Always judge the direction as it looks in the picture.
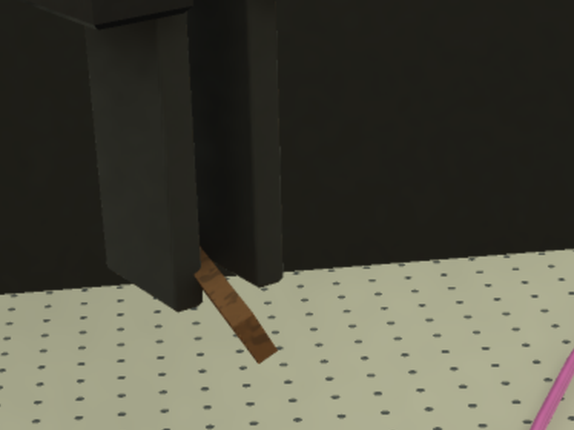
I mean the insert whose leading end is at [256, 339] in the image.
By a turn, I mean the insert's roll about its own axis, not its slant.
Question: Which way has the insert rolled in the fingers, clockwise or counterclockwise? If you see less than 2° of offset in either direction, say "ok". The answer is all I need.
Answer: Counterclockwise
